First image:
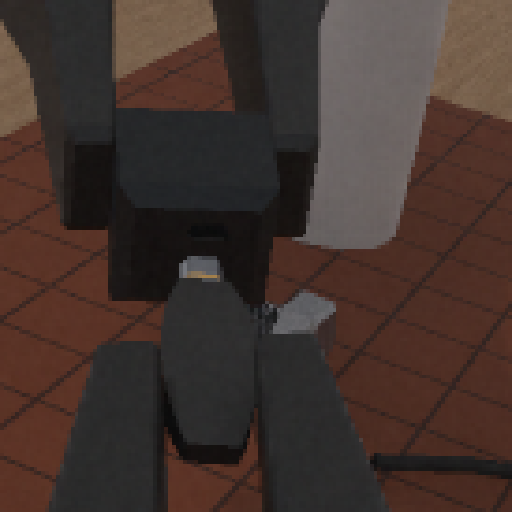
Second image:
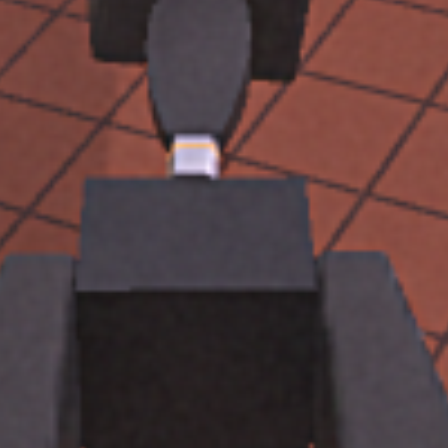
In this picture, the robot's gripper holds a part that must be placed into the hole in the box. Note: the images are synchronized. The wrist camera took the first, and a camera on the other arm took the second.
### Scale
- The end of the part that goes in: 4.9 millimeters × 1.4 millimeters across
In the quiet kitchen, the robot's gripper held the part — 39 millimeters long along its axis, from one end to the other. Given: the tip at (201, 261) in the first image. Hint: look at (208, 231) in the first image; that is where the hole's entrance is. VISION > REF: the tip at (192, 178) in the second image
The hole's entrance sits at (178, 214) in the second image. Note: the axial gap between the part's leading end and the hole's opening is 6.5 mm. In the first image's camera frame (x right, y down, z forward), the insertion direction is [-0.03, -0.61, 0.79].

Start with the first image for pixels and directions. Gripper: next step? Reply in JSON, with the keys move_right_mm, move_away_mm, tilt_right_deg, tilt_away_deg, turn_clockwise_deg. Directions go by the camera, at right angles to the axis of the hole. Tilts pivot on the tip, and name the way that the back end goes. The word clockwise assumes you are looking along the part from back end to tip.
{"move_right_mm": 1.2, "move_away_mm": 0.2, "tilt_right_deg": 1, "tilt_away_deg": 6, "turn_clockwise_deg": -1}
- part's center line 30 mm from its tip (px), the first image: (209, 405)
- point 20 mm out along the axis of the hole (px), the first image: (219, 331)
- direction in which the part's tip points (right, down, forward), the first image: [0.00, -0.53, 0.85]
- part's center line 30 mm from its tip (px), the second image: (201, 14)
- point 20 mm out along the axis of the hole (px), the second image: (179, 110)
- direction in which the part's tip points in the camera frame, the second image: [-0.04, 0.60, -0.80]
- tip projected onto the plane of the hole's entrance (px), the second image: (192, 214)
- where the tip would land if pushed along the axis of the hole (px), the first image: (198, 231)
